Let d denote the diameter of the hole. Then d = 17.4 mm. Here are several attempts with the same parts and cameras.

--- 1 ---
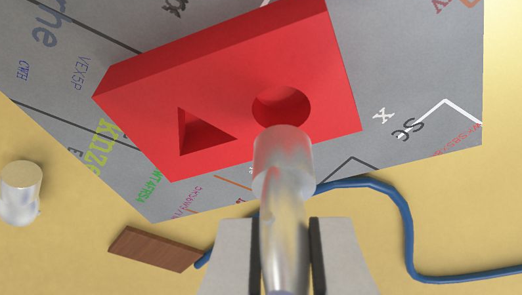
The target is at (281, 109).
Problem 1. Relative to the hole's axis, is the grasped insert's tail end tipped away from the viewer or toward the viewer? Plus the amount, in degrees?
0 degrees

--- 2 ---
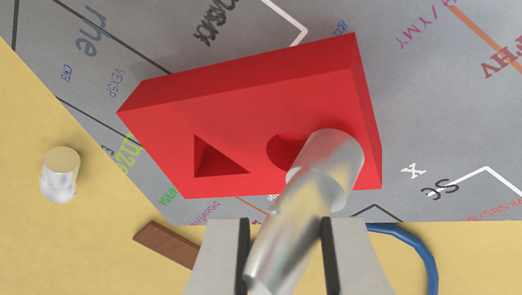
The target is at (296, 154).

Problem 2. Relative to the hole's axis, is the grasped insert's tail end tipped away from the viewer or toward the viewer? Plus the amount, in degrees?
1 degree away

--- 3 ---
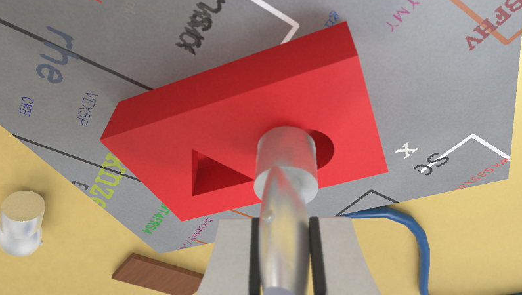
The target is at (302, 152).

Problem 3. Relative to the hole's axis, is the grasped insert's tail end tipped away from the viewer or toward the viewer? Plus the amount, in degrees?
2 degrees toward

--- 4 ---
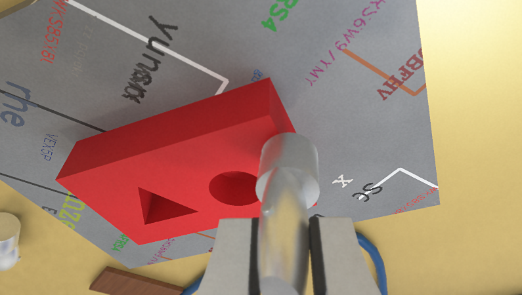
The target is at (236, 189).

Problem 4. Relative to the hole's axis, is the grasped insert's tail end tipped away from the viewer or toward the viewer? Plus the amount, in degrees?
8 degrees toward

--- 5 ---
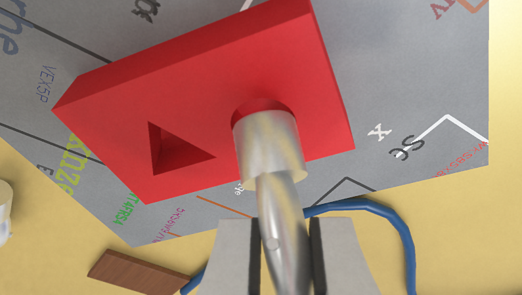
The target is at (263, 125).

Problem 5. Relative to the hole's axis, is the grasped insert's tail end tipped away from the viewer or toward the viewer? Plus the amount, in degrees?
27 degrees away

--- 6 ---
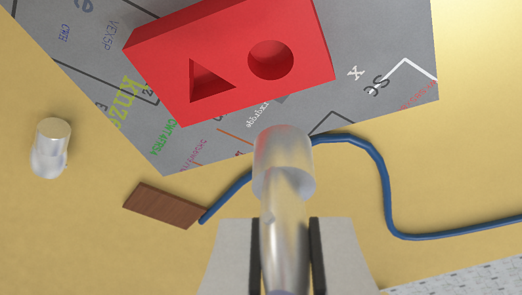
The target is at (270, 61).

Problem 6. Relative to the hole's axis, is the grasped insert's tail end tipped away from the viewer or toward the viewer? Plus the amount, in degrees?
0 degrees

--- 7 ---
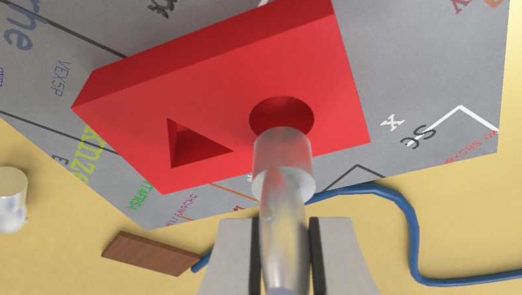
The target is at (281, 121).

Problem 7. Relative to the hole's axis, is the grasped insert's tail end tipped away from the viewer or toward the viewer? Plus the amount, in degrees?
4 degrees toward

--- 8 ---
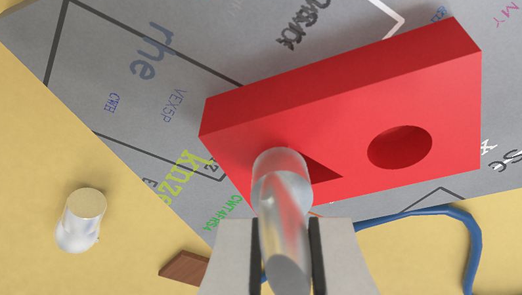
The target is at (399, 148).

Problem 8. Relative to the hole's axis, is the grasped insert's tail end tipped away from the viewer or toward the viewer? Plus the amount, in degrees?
20 degrees toward
